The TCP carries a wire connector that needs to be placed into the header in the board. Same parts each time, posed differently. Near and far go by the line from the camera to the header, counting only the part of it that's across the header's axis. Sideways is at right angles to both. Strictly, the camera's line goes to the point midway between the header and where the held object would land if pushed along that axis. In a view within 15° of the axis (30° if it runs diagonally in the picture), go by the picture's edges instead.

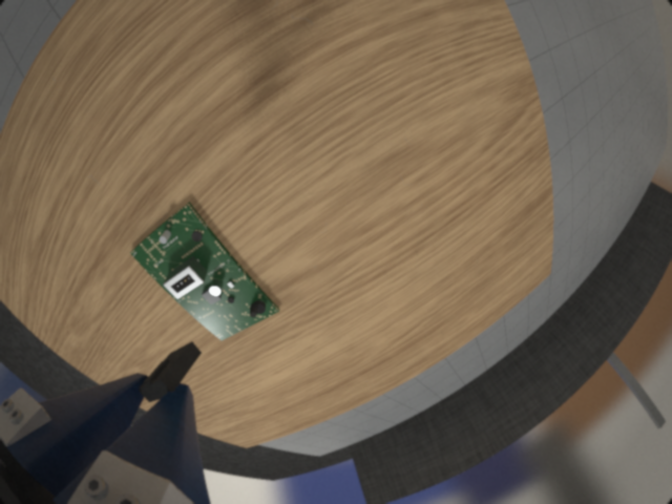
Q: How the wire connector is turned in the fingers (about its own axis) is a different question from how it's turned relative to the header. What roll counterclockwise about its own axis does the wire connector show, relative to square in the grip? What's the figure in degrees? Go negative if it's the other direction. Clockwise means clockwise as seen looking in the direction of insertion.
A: 29
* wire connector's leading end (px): (185, 352)
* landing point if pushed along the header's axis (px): (205, 278)

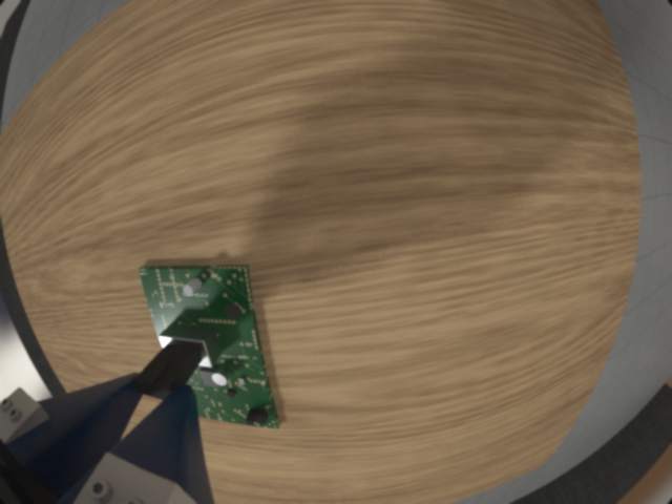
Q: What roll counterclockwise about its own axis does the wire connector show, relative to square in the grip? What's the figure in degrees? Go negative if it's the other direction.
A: 0
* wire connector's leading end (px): (183, 352)
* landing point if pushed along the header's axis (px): (184, 352)

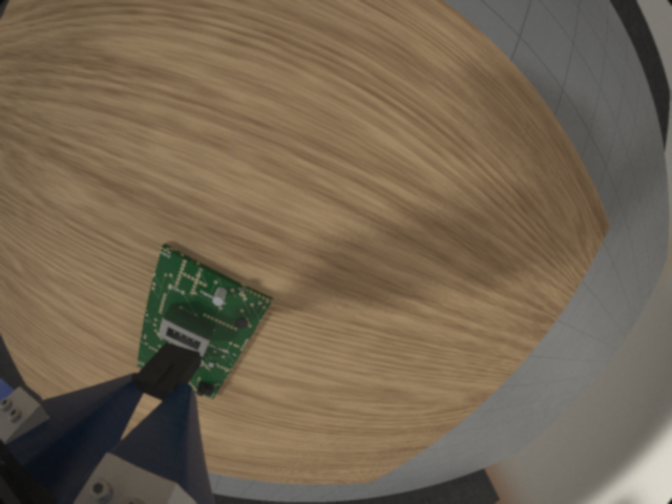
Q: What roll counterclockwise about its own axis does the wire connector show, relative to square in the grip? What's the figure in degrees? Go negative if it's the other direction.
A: -9
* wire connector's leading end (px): (184, 352)
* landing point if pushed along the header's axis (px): (190, 335)

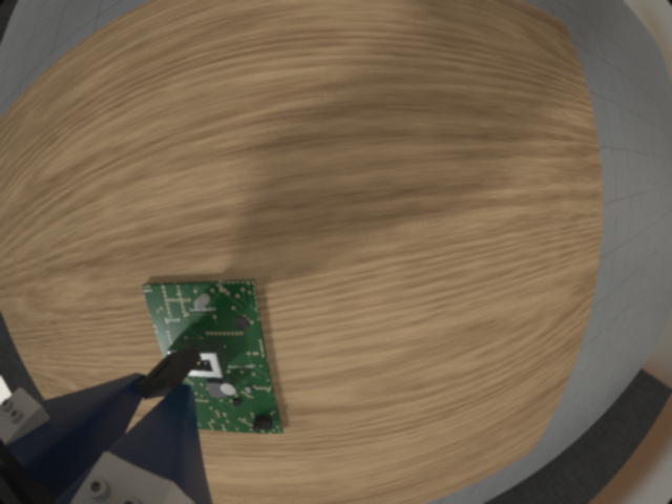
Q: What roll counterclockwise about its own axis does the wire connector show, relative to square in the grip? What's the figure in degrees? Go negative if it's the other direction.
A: 21
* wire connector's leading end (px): (184, 355)
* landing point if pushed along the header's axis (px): (185, 354)

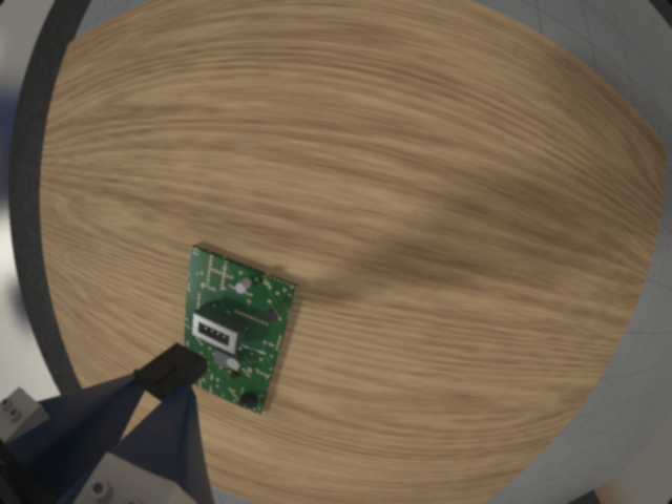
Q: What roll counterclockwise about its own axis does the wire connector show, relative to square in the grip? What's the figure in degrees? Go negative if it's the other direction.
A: -13
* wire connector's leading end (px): (192, 355)
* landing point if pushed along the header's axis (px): (213, 333)

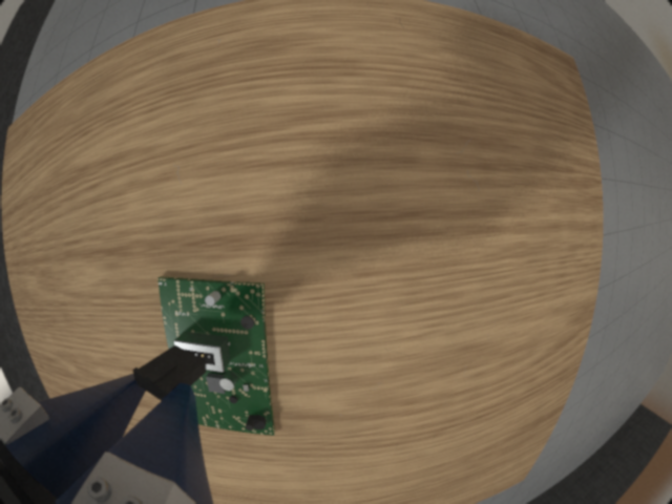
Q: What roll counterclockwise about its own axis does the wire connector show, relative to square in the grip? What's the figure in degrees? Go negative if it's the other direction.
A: -15
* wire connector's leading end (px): (190, 357)
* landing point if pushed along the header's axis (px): (199, 348)

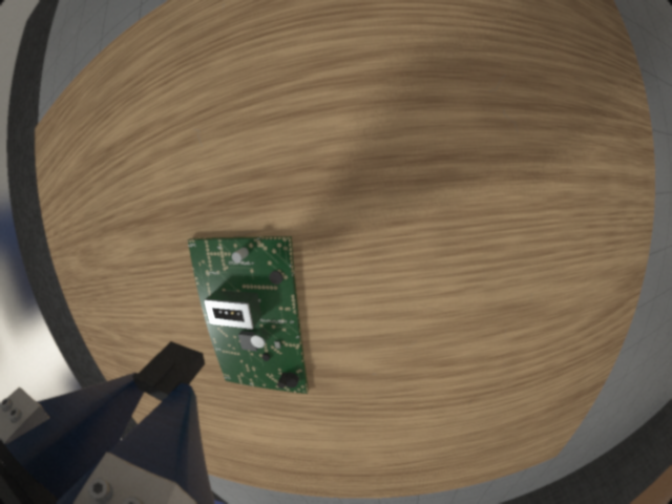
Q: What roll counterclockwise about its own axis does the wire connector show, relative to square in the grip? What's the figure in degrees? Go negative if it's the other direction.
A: -9
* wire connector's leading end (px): (188, 351)
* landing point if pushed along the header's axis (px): (216, 321)

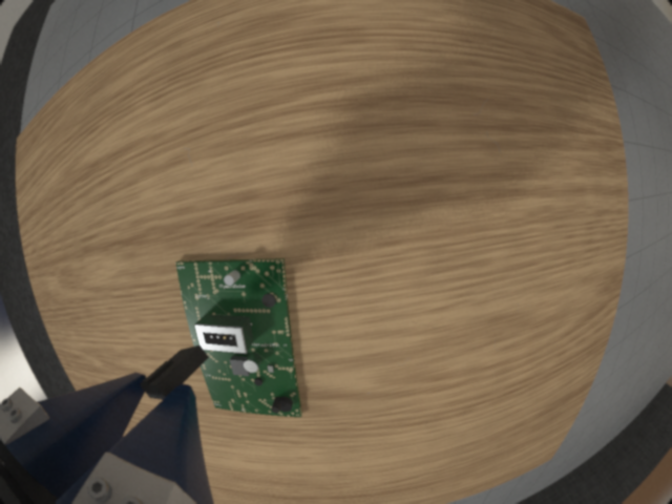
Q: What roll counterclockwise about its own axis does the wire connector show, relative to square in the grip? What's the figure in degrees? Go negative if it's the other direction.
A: 26
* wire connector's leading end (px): (194, 352)
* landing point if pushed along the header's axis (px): (209, 335)
